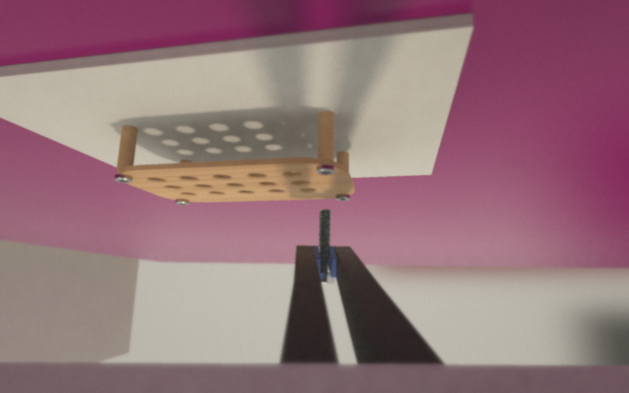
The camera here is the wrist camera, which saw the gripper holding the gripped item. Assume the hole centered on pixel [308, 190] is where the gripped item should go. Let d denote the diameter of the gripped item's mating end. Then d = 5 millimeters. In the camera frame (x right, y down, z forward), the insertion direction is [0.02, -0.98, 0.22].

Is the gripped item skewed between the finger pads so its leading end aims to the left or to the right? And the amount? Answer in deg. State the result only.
Right, 1°
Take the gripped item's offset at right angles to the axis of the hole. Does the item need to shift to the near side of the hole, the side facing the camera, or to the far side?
near
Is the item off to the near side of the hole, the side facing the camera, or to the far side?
far
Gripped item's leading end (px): (325, 209)
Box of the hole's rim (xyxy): [299, 188, 316, 192]
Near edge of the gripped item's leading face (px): (325, 208)
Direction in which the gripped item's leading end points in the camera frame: [0.04, -0.98, 0.21]
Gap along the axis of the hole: 5.4 mm
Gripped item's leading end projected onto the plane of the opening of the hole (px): (325, 196)
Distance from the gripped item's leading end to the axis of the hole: 11.6 mm
